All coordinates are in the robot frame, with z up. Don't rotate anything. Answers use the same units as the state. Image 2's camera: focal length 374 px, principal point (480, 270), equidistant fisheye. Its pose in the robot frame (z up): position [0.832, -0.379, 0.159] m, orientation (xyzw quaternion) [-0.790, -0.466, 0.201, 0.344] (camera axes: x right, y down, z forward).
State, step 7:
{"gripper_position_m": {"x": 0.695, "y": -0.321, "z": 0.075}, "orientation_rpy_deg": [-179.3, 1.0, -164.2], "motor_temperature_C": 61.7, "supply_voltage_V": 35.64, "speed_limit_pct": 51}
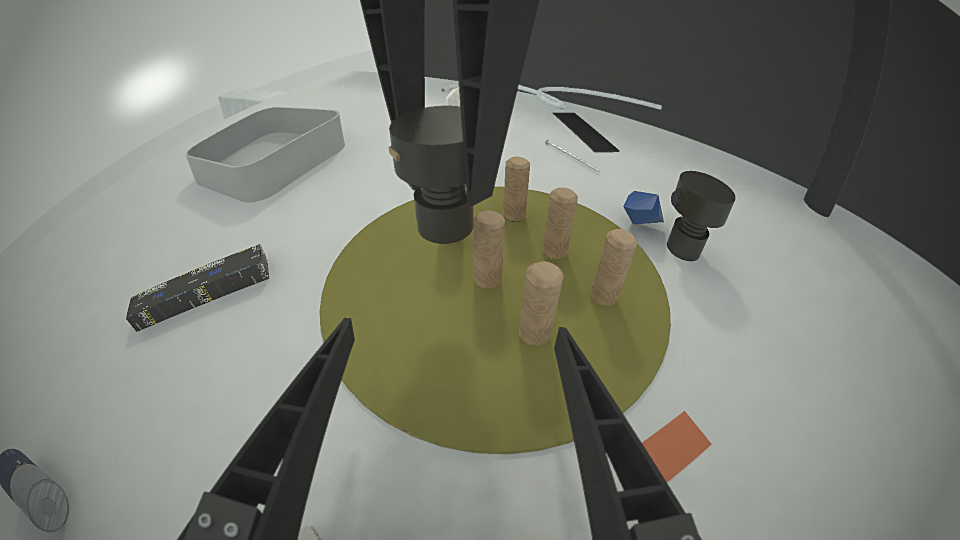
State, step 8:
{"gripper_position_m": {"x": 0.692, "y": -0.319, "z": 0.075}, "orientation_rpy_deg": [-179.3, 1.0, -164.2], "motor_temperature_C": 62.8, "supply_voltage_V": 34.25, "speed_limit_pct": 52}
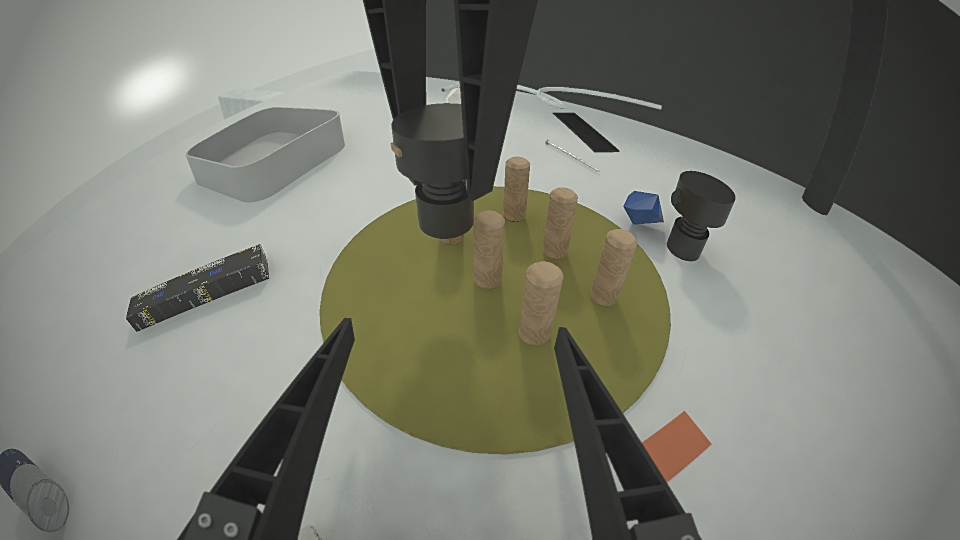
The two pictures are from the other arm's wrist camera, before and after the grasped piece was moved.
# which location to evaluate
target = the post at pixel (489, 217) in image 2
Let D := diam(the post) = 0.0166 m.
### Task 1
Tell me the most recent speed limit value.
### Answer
52%

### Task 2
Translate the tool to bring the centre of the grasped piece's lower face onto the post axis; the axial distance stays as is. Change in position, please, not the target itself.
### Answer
{"x": 0.007, "y": 0.021, "z": 0.000}

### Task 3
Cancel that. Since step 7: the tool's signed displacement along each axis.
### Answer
{"x": -0.003, "y": 0.002, "z": 0.000}
